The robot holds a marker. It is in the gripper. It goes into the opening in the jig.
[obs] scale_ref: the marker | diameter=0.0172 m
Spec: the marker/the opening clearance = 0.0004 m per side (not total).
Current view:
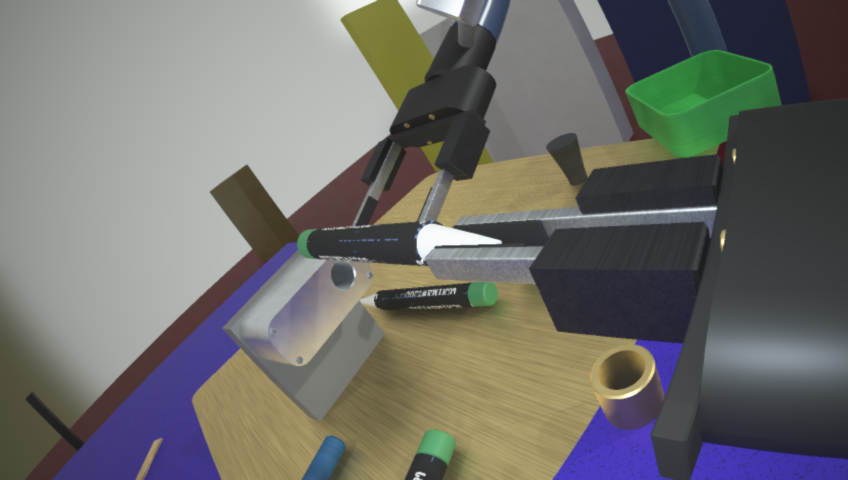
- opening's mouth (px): [343, 274]
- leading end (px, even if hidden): [309, 244]
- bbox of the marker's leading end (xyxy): [298, 231, 321, 256]
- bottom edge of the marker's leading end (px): [311, 256]
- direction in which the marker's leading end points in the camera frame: [-0.61, 0.01, 0.79]
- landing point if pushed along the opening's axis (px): [308, 244]

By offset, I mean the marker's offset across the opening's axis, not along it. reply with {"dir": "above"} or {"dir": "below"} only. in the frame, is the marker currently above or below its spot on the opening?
{"dir": "above"}

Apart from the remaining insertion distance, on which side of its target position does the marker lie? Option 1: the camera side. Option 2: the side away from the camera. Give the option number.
1

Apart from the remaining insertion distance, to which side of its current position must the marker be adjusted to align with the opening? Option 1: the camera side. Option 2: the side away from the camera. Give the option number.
2

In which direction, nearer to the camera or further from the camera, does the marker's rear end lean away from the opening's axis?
nearer

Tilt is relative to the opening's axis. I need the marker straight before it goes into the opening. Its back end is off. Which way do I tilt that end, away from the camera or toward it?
Away from the camera.

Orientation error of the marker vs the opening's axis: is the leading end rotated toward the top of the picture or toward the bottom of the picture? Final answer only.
up

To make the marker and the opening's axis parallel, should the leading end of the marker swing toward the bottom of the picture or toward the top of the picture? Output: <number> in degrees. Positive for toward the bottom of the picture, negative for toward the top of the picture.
6
